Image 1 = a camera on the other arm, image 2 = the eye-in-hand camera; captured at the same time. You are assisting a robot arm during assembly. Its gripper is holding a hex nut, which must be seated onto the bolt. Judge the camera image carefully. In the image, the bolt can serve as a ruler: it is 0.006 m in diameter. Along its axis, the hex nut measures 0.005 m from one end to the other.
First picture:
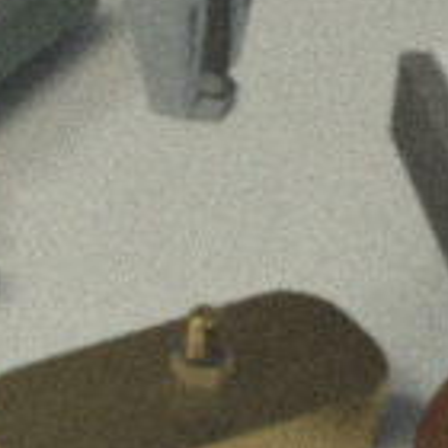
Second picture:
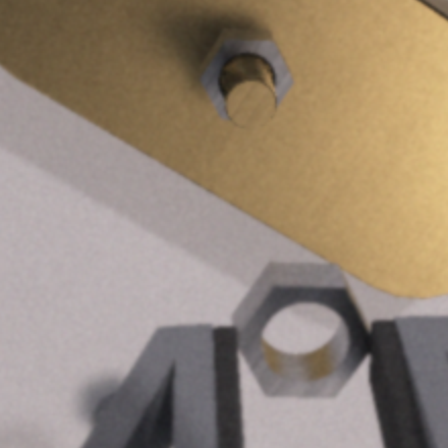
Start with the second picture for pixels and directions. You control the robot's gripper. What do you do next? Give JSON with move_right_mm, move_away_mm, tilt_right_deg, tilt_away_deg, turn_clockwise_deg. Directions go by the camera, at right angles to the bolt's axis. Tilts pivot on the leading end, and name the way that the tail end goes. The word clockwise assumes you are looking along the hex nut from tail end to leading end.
{"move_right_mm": -1.0, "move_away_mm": -3.3, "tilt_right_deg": -1, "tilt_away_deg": 4, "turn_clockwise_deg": 0}
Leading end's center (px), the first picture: (201, 107)
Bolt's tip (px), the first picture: (205, 313)
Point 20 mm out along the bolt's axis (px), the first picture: (213, 223)
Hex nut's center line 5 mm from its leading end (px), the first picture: (205, 82)
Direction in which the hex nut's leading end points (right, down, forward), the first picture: [-0.02, 0.83, 0.56]
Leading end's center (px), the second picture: (298, 316)
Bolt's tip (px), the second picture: (251, 105)
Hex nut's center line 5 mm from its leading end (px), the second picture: (305, 342)
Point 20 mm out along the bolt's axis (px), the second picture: (262, 172)
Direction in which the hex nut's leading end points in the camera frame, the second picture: [-0.01, -0.44, 0.90]
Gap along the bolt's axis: 43.9 mm
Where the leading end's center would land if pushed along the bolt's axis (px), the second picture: (264, 131)
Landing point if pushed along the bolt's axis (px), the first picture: (186, 312)
